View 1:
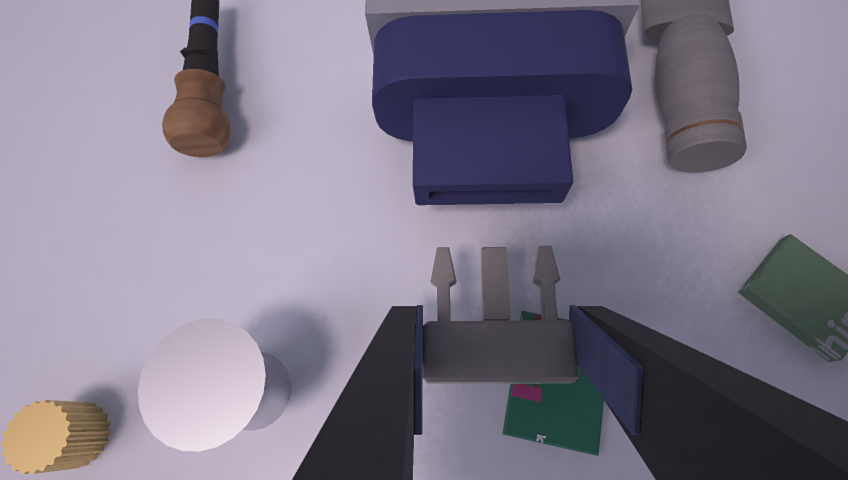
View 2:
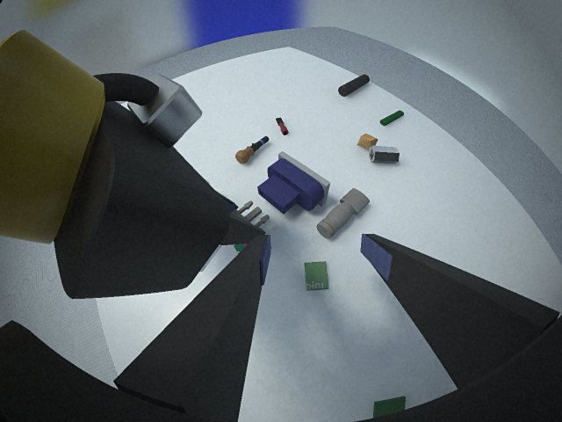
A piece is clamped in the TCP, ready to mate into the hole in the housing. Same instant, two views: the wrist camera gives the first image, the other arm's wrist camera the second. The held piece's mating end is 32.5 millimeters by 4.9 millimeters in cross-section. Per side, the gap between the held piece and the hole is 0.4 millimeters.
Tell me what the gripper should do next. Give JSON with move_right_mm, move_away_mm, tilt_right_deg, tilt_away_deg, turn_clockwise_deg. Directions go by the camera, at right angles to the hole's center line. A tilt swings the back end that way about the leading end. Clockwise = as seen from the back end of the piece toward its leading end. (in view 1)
{"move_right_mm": 0.0, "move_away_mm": -0.2, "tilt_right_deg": 0, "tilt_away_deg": 1, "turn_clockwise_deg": 0}

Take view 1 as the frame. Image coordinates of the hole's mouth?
(490,194)

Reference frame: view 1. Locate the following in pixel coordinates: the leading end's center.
(493,249)

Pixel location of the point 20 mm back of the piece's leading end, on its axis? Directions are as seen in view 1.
(496,326)

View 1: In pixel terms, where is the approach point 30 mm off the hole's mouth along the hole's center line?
(495,304)

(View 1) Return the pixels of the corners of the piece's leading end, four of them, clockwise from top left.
(436,247), (551,245), (548,251), (437,253)

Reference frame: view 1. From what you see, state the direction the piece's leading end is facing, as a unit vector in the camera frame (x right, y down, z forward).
[0.00, -0.94, 0.34]

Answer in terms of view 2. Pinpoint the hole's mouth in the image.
(270,200)

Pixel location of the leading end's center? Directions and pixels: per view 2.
(259,209)

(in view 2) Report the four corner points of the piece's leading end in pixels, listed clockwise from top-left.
(250,200), (269,215), (269,218), (251,202)

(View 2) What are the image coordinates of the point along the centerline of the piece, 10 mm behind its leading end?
(253,214)

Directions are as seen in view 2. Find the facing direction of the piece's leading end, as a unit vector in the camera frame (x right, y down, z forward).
[0.69, -0.60, 0.41]

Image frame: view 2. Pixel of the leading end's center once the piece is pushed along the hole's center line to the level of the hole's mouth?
(270,200)

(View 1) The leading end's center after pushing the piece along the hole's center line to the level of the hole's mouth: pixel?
(490,195)
